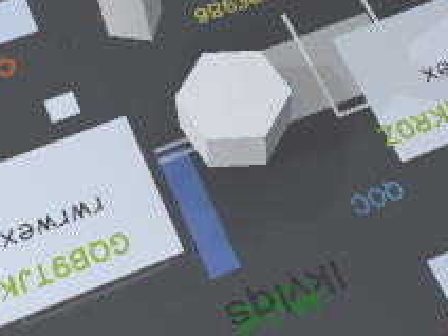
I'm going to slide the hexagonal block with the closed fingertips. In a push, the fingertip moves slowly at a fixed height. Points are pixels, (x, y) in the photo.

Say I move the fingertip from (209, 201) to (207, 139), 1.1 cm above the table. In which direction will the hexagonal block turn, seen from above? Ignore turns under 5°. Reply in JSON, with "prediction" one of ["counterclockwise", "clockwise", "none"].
{"prediction": "clockwise"}
